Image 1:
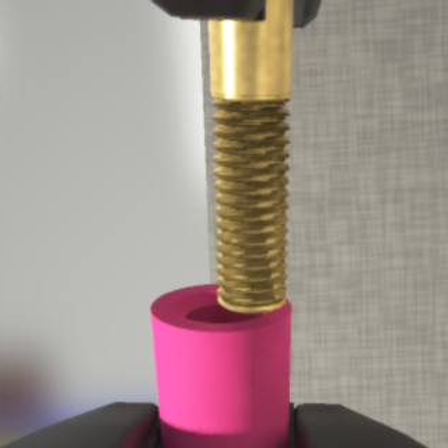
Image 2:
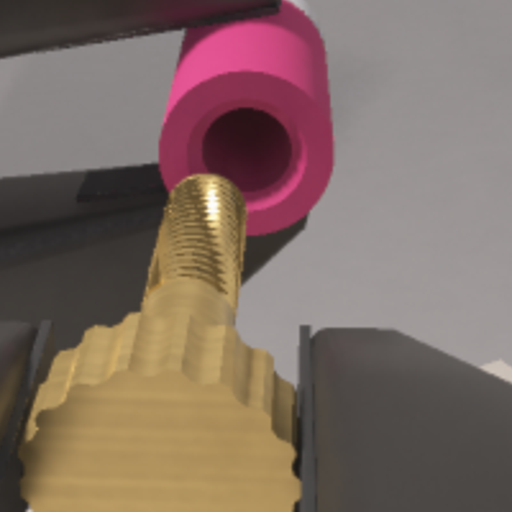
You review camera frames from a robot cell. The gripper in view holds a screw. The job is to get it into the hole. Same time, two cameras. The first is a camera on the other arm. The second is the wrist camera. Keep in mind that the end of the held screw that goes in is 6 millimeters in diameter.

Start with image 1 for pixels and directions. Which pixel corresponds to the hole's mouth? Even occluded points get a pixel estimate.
(221, 305)
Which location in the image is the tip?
(252, 301)
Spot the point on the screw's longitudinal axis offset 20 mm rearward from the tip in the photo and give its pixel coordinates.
(250, 26)
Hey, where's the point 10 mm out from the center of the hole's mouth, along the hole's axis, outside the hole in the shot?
(218, 190)
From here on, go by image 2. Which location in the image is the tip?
(206, 209)
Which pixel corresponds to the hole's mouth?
(246, 156)
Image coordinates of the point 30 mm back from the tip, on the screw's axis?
(163, 464)
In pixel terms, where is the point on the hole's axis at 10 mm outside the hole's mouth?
(242, 216)
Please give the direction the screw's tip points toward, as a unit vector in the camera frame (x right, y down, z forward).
[0.06, -0.54, 0.84]
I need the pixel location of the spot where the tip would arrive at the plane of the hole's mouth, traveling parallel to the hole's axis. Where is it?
(208, 199)
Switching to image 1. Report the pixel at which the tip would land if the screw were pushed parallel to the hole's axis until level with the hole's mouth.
(252, 320)
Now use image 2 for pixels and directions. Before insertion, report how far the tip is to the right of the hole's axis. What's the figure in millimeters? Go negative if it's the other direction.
-2.4
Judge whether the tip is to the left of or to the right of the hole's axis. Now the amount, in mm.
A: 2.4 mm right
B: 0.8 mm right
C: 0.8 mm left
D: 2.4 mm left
D
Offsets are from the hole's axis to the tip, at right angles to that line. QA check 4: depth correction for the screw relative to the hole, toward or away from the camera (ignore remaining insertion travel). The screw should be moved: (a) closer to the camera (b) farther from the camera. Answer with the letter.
a
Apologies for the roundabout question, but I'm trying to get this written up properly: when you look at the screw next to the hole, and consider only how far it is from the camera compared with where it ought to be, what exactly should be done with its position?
Move it closer to the camera
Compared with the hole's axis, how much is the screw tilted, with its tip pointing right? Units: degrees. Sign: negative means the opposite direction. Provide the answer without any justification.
1
